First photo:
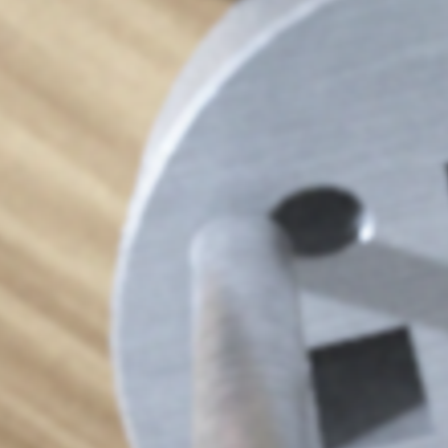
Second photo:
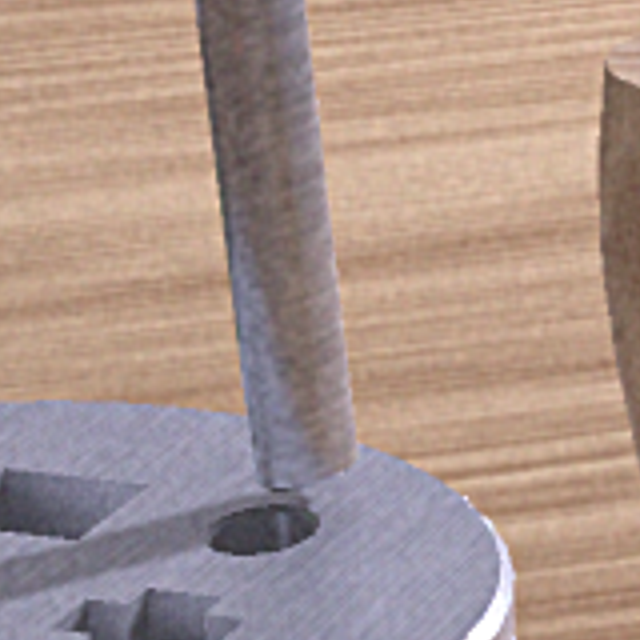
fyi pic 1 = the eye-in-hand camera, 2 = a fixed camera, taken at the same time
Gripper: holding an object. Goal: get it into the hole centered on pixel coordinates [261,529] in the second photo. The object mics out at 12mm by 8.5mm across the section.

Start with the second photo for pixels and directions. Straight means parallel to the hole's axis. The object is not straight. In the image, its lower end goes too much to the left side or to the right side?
right

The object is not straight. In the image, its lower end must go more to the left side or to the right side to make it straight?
left

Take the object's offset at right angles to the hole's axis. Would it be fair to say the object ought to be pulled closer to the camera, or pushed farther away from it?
pulled

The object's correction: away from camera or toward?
Toward the camera.

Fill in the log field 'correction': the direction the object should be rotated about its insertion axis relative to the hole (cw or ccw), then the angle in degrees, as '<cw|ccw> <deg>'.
ccw 15

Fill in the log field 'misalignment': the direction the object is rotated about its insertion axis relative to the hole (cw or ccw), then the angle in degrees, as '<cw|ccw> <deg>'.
cw 15

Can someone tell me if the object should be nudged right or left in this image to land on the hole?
It should be nudged left.

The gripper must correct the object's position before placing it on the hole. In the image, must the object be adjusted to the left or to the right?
To the left

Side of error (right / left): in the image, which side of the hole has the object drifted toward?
Right
